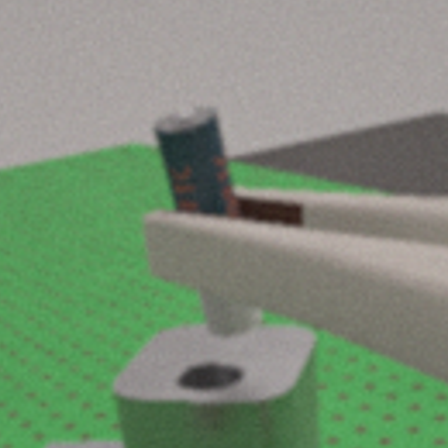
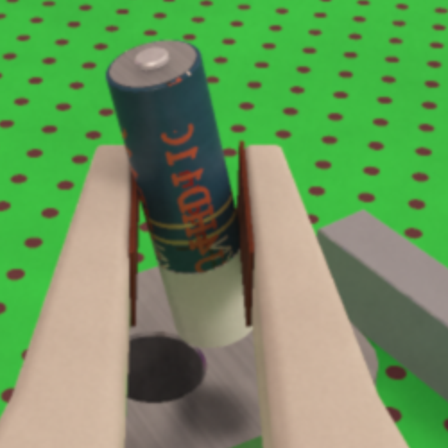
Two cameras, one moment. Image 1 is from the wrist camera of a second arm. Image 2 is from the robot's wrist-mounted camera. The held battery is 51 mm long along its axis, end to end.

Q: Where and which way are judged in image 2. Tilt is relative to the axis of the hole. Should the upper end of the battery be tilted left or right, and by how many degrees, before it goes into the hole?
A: Right, 12.1 degrees
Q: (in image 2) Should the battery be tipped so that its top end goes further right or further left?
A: right
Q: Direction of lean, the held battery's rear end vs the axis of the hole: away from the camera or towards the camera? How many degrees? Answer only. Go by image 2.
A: 0.9° towards
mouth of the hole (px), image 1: x=209, y=375
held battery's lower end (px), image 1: x=235, y=322
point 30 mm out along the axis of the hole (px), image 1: x=196, y=255
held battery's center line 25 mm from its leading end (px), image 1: x=211, y=228
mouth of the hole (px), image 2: x=154, y=366
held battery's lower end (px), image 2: x=217, y=319
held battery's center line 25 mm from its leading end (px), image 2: x=187, y=200
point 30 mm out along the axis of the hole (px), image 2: x=153, y=224
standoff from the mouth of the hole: 10.4 mm
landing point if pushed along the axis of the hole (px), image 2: x=216, y=366
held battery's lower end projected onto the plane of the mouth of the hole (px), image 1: x=238, y=362
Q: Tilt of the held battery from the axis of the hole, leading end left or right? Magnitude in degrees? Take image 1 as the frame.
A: 8.1° right
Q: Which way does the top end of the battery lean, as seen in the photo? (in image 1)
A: Left
